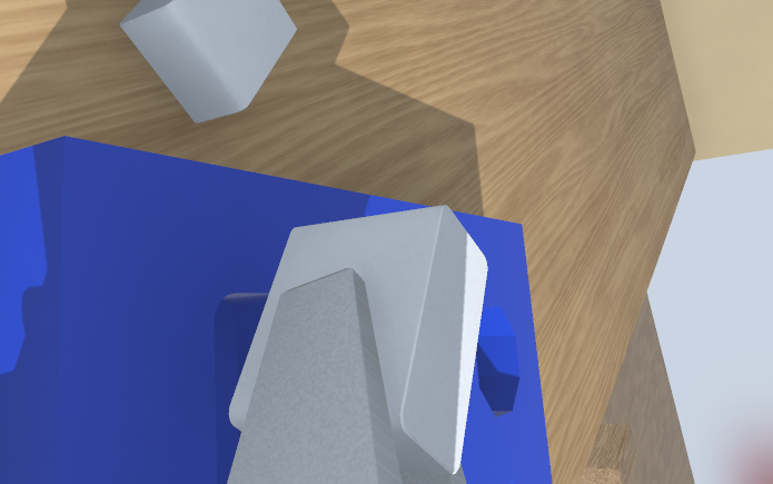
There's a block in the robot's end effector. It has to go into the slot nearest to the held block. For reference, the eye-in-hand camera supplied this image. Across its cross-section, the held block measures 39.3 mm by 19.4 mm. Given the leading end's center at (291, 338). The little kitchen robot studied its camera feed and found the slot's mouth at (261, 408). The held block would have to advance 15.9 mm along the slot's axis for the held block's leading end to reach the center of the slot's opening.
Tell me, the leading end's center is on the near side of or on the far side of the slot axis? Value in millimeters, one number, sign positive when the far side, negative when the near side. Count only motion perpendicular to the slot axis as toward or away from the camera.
-10.3
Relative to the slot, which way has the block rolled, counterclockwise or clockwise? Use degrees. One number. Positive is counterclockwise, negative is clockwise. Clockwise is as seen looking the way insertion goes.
-31
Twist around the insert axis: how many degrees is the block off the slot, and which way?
31°, clockwise
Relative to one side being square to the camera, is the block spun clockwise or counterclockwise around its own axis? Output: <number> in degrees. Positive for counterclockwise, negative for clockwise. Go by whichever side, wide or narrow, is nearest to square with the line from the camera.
-30
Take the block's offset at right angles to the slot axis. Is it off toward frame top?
Yes
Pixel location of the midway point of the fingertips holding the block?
(357, 318)
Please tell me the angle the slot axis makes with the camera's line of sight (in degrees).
49
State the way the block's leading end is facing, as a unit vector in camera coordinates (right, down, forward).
[-0.82, 0.18, 0.55]
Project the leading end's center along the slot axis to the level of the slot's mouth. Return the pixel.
(228, 341)
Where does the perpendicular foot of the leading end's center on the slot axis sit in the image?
(324, 410)
